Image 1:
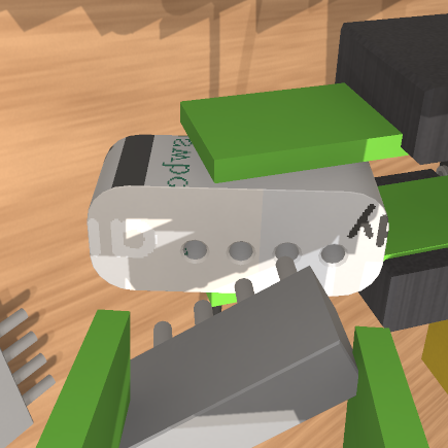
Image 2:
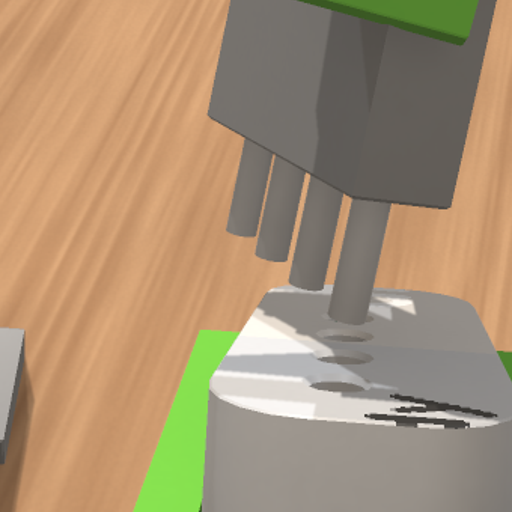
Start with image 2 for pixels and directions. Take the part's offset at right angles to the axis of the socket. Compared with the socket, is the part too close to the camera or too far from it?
Too far
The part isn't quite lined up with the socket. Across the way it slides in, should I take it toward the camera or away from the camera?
toward
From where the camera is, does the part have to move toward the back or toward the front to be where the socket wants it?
front
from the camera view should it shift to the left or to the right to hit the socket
to the right
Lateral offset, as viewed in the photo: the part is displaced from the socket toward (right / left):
Left
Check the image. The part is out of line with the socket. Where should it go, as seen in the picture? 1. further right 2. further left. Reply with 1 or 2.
1
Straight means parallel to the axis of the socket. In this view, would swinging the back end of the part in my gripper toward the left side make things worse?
No
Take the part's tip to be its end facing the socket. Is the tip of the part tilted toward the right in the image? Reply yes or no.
no
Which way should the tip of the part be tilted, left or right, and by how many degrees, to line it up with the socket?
Right, 9 degrees
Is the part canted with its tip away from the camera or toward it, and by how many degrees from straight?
Tip away from the camera, 6°
